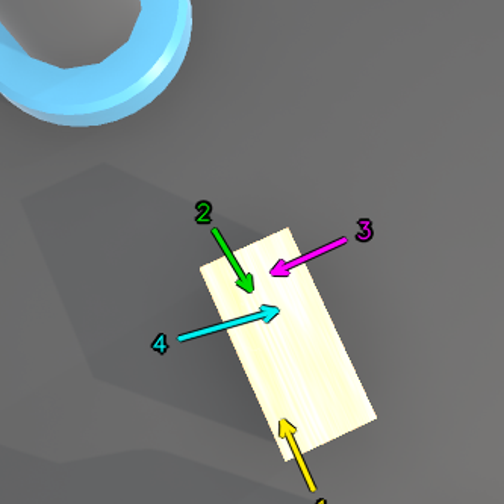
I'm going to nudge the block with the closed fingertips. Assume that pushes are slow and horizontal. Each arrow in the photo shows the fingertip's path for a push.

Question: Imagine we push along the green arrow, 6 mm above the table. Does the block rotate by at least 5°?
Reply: No.
